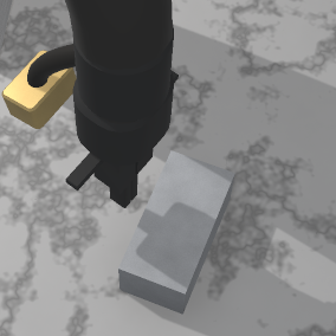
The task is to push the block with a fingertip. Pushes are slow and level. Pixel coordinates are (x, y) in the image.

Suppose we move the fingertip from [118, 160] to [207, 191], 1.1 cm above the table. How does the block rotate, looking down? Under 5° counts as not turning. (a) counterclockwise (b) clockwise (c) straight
b
